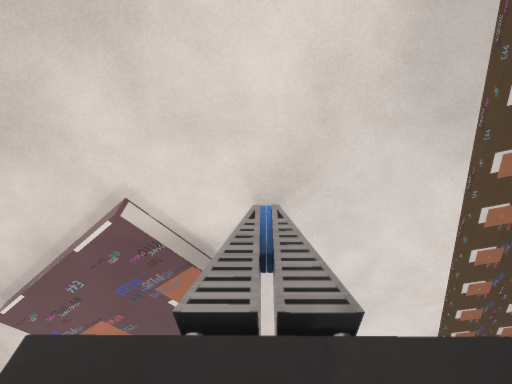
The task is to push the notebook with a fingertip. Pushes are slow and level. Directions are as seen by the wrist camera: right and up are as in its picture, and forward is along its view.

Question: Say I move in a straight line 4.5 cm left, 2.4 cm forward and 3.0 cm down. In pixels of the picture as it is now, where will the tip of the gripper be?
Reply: [176, 269]

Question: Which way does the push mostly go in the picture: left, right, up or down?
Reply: left

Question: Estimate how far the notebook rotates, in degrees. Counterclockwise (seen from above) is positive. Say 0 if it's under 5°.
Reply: 0
